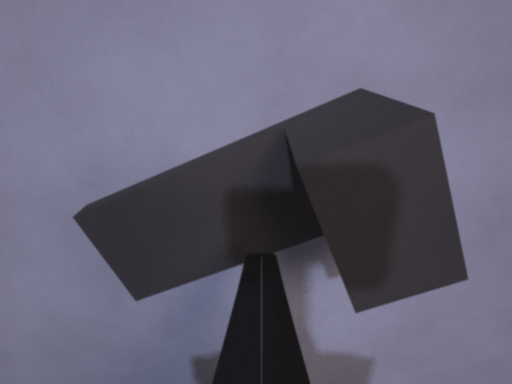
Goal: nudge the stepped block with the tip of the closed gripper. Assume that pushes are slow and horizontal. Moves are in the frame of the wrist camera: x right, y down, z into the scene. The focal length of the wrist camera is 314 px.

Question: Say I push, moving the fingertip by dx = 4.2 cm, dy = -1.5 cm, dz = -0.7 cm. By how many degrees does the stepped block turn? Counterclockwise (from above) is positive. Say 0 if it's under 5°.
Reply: 13

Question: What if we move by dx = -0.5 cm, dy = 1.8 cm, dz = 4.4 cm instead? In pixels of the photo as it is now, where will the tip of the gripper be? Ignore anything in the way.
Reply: (248, 274)

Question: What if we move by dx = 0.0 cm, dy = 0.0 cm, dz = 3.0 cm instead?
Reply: (259, 241)

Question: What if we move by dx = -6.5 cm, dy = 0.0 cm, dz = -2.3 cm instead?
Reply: (22, 273)
